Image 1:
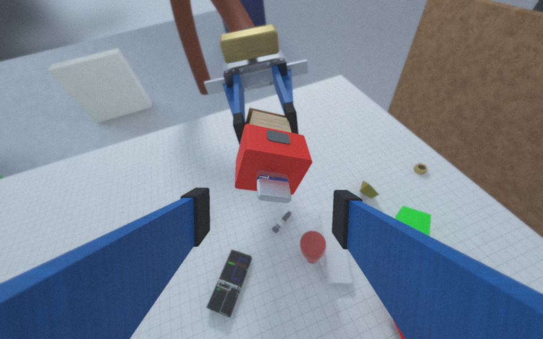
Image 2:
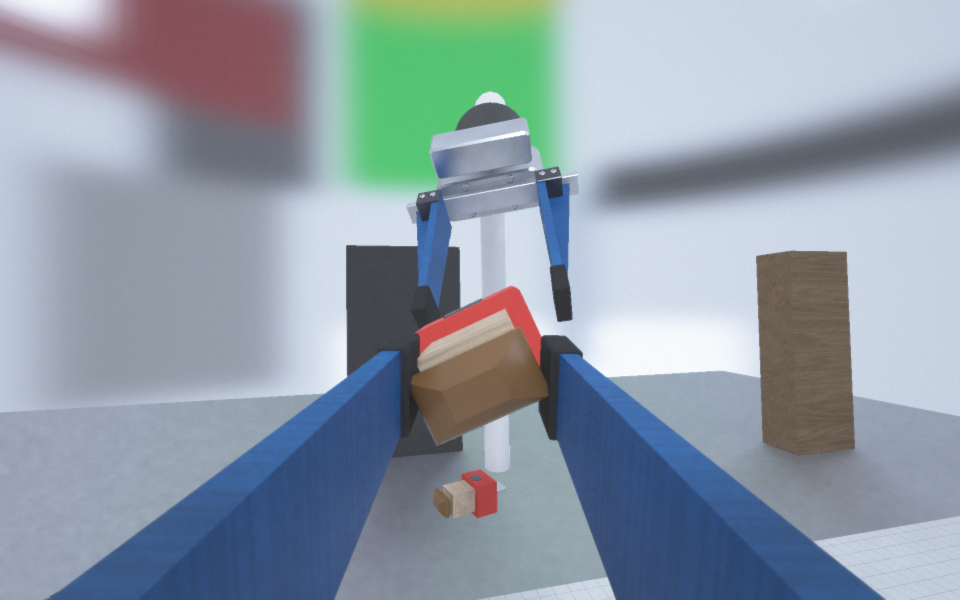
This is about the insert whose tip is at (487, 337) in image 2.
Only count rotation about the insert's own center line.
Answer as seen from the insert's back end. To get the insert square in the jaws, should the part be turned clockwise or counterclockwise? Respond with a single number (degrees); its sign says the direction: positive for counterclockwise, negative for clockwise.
-26
